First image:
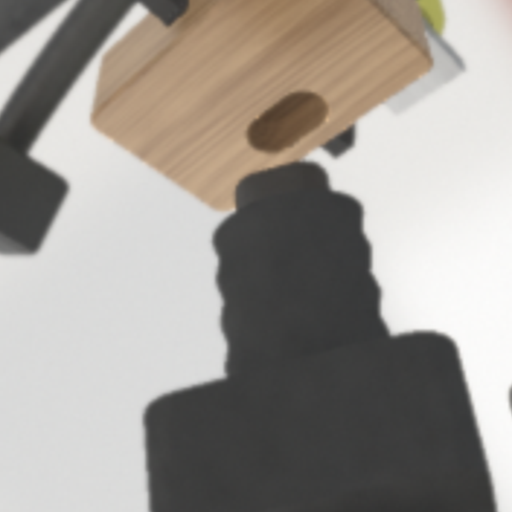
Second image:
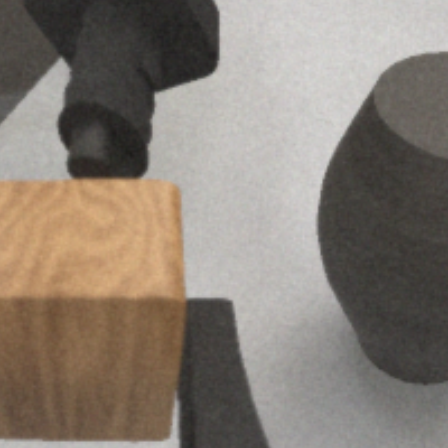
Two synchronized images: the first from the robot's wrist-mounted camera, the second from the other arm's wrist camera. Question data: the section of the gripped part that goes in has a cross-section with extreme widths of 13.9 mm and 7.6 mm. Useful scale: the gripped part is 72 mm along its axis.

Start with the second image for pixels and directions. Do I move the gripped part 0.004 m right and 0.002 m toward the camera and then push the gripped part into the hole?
No. Tilt the gripped part's back end 5 degrees left, pivoting on its leading end. Roll it 28 degrees counterclockwise, as seen from its back end. Then make that move, and push it straight in.

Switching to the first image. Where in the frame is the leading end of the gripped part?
[280, 183]

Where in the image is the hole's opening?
[287, 123]

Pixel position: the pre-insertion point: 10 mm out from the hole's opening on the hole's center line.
[289, 162]

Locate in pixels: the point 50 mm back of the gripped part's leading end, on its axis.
[330, 492]

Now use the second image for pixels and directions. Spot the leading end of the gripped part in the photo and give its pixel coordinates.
[97, 182]

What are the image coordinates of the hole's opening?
[121, 273]

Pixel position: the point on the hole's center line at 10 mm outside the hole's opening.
[121, 221]

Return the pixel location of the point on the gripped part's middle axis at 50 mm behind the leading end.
[127, 7]

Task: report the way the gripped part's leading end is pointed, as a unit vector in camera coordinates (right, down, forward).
[-0.09, 0.79, -0.60]

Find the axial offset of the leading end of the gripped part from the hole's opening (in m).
0.019 m

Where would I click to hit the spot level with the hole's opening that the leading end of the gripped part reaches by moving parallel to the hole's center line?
[94, 279]

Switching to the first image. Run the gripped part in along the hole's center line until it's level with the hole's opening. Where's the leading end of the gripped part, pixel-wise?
[277, 103]

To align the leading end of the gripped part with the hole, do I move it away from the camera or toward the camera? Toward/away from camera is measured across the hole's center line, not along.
away

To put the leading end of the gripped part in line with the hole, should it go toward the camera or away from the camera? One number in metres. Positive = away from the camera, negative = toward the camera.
0.004
